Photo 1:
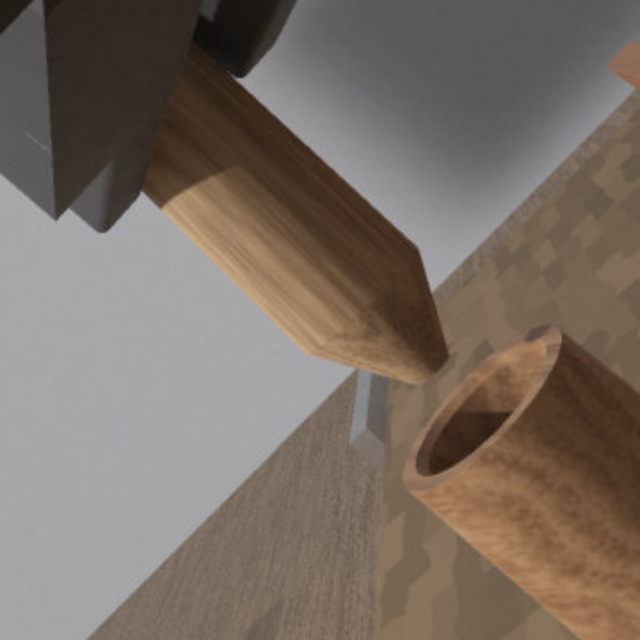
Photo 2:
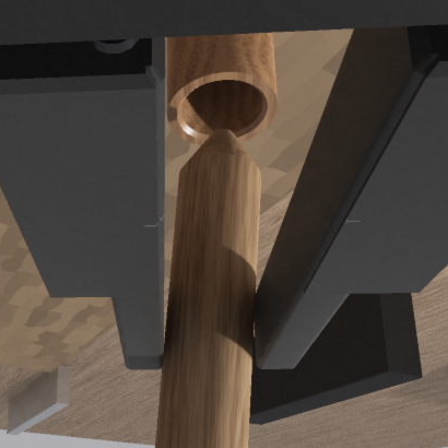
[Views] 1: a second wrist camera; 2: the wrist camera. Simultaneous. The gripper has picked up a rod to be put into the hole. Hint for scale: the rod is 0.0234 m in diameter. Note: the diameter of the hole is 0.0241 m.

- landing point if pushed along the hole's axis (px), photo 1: (477, 407)
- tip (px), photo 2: (222, 135)
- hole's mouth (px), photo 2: (221, 112)
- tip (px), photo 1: (433, 370)
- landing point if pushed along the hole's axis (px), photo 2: (221, 113)

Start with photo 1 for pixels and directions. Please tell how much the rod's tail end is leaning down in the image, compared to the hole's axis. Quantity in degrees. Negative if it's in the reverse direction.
-4

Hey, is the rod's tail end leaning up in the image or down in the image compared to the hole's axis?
up
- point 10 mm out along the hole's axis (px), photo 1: (422, 360)
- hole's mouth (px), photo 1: (478, 406)
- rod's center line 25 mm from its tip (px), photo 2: (217, 212)

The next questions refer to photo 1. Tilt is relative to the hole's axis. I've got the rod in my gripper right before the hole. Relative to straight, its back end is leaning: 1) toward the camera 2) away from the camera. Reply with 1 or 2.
2

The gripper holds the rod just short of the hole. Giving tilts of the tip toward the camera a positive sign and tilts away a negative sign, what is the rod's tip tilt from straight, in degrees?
+3°
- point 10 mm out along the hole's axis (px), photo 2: (222, 141)
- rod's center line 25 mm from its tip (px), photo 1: (307, 249)

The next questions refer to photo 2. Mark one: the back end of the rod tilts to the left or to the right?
left

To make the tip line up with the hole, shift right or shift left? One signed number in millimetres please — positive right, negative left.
0.0

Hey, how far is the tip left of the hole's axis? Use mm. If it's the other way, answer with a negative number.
0.0
